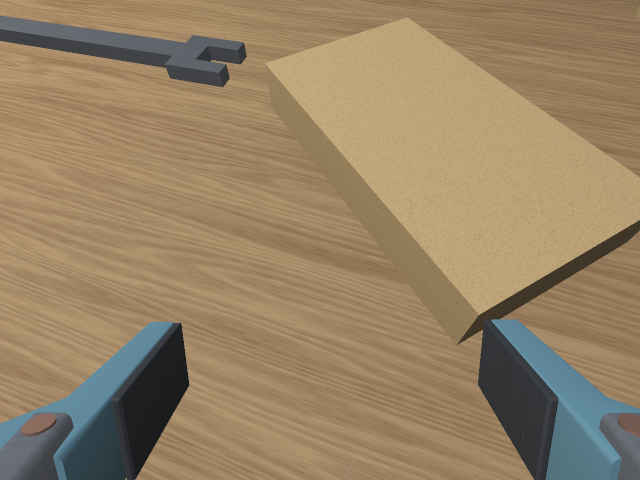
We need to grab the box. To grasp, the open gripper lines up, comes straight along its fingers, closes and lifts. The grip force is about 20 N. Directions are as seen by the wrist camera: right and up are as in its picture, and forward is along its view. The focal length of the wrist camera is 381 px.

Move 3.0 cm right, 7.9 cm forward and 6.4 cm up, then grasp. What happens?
The fingers miss it, and close on air.

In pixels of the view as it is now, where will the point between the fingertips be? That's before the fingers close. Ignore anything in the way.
(388, 169)

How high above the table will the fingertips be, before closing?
4.9 cm

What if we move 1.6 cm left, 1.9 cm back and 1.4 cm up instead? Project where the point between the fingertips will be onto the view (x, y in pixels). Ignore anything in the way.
(262, 313)

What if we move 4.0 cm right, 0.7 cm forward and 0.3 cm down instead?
(471, 356)

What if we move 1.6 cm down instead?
(330, 413)

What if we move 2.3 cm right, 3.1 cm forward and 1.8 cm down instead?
(394, 378)

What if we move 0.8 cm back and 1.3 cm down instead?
(332, 414)

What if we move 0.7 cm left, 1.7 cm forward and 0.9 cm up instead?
(306, 309)

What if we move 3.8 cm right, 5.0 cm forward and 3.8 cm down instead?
(421, 412)

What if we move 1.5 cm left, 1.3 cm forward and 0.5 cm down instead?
(279, 359)
